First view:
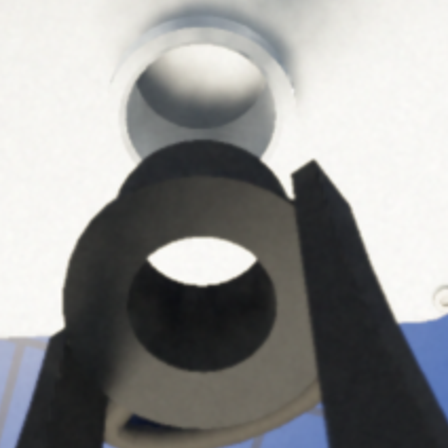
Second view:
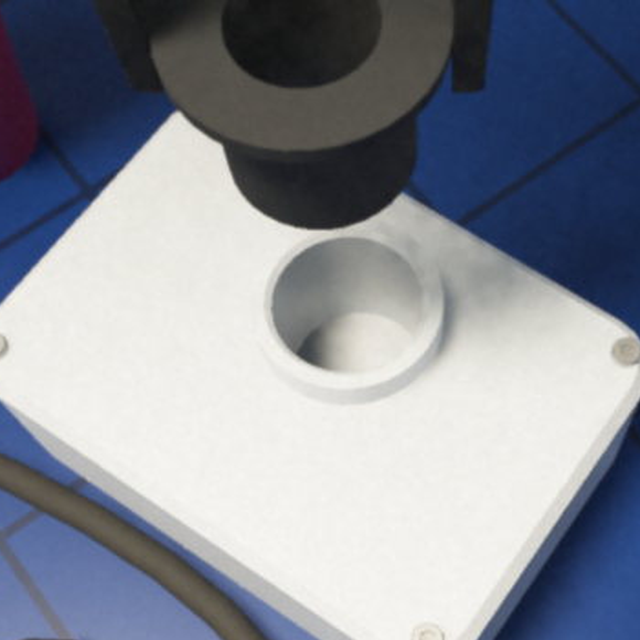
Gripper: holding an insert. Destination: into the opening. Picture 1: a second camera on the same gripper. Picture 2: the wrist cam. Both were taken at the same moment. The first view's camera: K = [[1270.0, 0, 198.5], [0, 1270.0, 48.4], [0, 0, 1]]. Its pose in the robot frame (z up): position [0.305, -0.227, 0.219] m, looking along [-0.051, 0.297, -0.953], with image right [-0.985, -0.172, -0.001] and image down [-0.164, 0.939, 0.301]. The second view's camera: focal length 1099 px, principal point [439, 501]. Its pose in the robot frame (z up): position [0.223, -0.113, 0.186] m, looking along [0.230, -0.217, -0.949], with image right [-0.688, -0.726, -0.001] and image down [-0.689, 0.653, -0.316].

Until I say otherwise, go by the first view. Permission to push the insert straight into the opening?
Yes. It's lined up and straight, so guide it straight in.

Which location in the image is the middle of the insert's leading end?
[202, 224]

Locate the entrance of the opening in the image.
[200, 119]

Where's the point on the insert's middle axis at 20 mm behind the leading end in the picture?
[202, 303]

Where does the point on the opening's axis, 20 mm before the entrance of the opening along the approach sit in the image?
[201, 170]

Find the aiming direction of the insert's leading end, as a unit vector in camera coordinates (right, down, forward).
[0.00, -0.30, 0.95]

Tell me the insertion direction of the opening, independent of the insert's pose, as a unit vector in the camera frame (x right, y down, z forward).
[0.00, -0.30, 0.95]

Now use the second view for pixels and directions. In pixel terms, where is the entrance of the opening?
[346, 300]

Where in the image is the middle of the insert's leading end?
[322, 147]

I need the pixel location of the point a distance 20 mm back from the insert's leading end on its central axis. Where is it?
[302, 26]

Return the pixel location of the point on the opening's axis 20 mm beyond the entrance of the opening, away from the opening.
[334, 227]

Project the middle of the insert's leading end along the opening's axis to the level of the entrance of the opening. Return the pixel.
[347, 300]

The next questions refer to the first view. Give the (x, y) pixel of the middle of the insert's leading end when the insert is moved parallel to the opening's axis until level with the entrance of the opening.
[201, 119]

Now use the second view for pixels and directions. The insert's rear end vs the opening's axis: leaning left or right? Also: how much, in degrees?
0 degrees
